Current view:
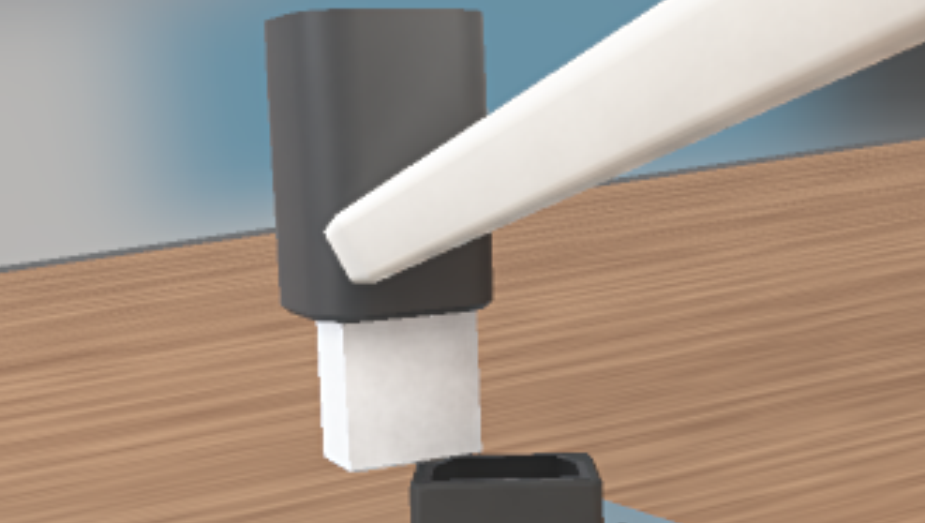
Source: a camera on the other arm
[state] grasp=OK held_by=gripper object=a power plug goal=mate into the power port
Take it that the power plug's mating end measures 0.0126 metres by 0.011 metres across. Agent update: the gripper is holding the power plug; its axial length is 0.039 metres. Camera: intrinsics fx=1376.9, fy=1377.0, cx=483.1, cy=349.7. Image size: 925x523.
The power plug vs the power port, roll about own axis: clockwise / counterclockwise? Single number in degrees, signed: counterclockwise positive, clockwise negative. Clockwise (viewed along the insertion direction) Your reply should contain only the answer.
26

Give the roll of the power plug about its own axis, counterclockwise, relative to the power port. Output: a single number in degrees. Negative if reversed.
26

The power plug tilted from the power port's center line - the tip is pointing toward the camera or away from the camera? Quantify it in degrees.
Away, 4°

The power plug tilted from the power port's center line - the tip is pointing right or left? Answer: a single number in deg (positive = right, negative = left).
1
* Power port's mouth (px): (505, 467)
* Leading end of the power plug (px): (393, 451)
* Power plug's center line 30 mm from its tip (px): (377, 119)
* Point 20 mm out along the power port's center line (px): (499, 247)
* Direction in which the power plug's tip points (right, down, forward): [0.04, 0.99, 0.16]
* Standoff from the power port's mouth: 2 mm
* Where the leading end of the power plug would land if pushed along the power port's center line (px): (394, 469)
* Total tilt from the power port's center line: 4°
